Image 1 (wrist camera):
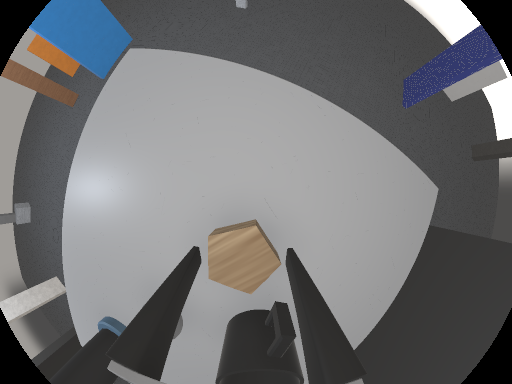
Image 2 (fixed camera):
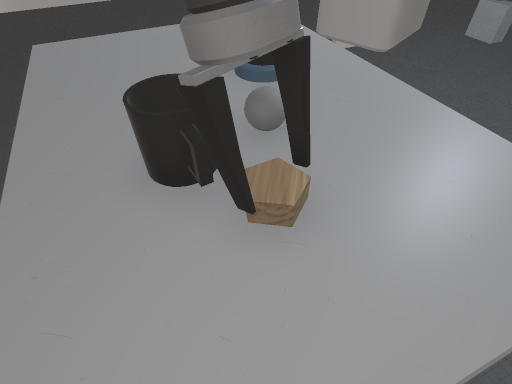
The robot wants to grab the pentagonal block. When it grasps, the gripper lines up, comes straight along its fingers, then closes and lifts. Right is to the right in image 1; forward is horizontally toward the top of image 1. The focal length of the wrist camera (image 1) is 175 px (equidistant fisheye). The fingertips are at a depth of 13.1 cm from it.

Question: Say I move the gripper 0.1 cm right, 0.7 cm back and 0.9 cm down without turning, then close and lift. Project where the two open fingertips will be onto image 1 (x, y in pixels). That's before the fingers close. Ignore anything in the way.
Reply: (205, 258) and (285, 259)

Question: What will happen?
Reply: It's held firmly, and lifts cleanly.
